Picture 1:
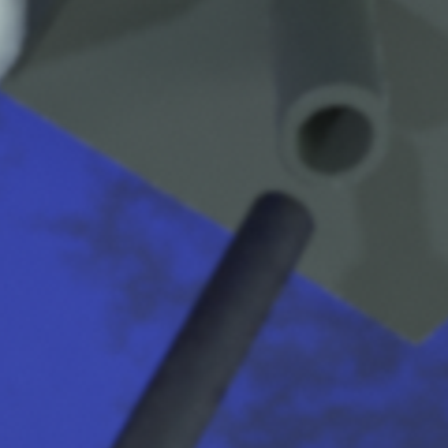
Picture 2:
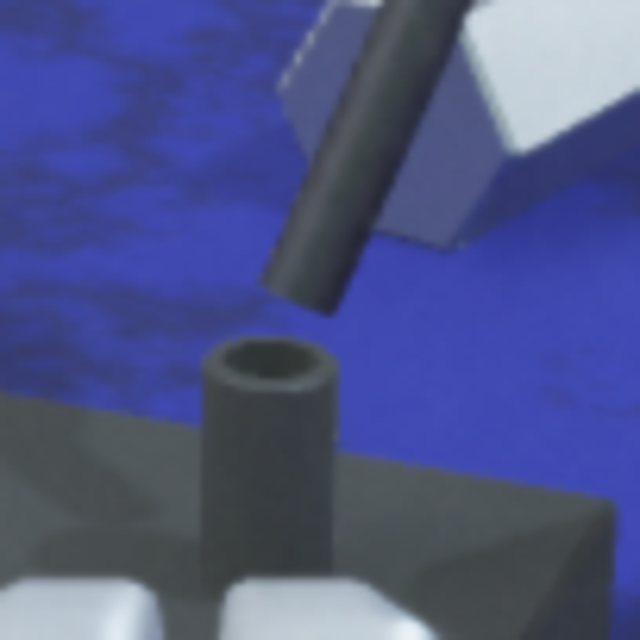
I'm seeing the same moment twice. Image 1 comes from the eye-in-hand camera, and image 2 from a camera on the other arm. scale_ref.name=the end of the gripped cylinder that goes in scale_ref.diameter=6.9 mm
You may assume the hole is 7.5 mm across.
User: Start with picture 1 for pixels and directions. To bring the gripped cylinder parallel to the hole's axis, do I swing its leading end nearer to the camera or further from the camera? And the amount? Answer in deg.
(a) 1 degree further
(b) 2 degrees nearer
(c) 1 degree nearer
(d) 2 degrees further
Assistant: d
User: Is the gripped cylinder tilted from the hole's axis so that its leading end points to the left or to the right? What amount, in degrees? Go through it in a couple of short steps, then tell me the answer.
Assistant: Leading end at (282, 219)
20 mm back along its center line: (198, 368)
If it were straight, that would be at (293, 367)
The difference has a component of 96.5 px to the left
At about 10.9 px/mm, that's 96.5 / 10.9 = 8.9 mm
Its tail end leans asin(8.9 / 20) = 26° that way, so its leading end points to the right
=> 26 degrees right
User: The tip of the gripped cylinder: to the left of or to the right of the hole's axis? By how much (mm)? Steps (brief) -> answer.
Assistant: Leading end at (282, 219), hole at (334, 140)
Gap along the axis ≈ 1.7 mm
Pushed straight in, it lands at (282, 207)
Its miss has a component of 58.2 px to the left
Scale that way ≈ 10.44 px/mm
Offset = 58.2 / 10.44 = 5.6 mm
=> 5.6 mm left
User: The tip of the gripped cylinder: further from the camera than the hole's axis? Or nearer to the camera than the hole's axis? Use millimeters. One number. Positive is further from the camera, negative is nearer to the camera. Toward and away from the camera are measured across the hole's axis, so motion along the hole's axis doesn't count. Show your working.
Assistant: Picture 1: leading end at (282, 219), hole at (334, 140)
Picture 2: leading end at (296, 299), hole at (270, 359)
Let g be the gap along the axis, d the offset away from picture 1's camera, and s the offset to the right in picture 1
s ≈ -5.6 mm
In picture 1 it looks 6.2 mm out along the axis: 0.59 g + 0.81 d + 0.03 s = 6.2
In picture 2 it looks 4.9 mm out along the axis: 0.92 g + 0.36 d - 0.18 s = 4.9
Solving: g = 1.6 mm, d = 6.7 mm
=> 6.7
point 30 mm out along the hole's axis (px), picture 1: (360, 374)
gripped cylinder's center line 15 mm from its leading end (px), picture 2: (371, 129)
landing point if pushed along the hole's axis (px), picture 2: (295, 318)
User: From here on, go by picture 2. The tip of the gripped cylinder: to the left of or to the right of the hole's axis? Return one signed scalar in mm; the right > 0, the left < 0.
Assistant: 1.9
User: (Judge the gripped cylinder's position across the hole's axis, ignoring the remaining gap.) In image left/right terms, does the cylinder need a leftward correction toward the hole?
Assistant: Yes
